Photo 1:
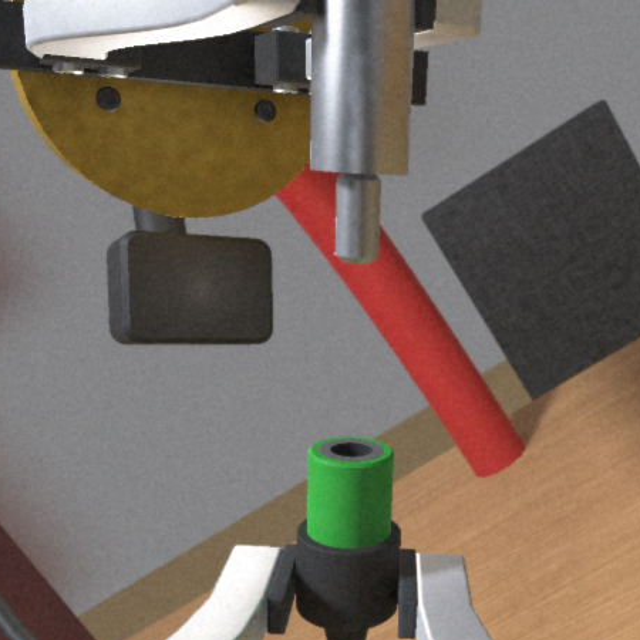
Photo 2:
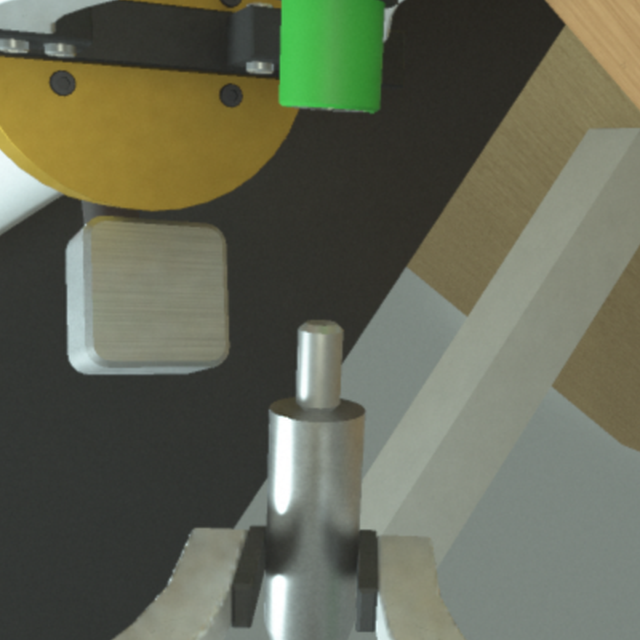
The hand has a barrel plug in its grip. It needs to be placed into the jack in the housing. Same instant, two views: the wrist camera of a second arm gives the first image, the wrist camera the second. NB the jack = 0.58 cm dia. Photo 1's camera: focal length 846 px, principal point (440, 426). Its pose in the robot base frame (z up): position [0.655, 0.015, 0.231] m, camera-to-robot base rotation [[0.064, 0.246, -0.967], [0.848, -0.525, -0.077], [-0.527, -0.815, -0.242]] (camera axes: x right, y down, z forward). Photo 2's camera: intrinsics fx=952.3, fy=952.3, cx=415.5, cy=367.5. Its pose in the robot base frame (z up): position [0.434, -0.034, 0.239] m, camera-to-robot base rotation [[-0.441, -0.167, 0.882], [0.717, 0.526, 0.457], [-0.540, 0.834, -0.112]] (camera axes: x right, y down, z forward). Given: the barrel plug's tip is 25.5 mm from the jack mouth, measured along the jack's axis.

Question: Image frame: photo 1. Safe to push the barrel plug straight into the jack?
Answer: Yes. It's lined up and straight, so guide it straight in.
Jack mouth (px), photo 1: (351, 449)
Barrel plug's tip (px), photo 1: (356, 261)
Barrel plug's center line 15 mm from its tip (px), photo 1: (360, 138)
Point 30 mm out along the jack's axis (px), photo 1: (357, 226)
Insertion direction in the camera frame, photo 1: [-0.06, 0.95, 0.31]
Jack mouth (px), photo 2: (329, 109)
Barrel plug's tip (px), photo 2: (321, 322)
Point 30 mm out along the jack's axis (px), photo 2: (319, 358)
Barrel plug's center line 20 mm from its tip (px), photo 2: (315, 476)
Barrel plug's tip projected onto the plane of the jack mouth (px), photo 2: (329, 109)
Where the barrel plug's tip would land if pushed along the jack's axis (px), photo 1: (351, 449)
